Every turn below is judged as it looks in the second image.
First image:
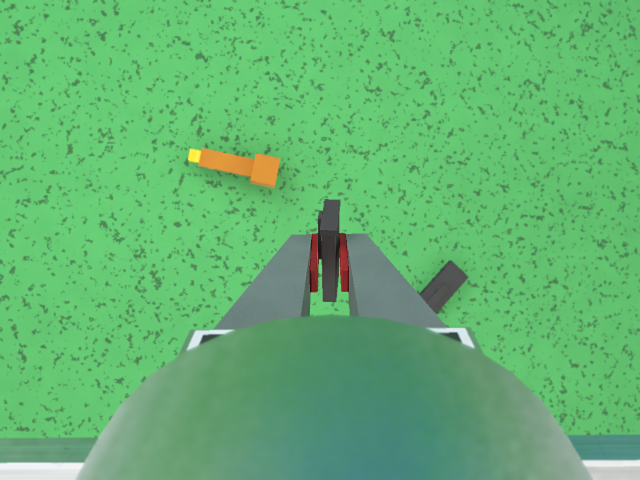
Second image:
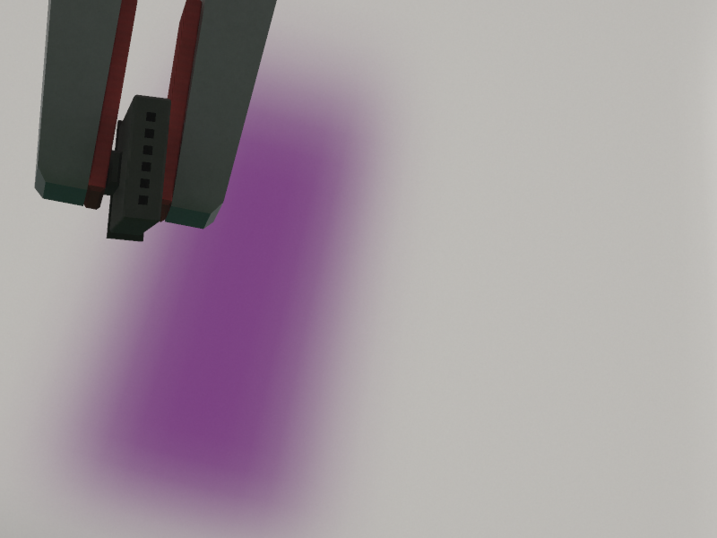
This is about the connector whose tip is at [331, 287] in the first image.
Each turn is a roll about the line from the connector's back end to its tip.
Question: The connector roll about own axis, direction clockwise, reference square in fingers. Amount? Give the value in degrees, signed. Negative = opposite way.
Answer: -5
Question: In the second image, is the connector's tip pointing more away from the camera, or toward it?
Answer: toward
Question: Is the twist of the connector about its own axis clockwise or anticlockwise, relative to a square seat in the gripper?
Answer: anticlockwise
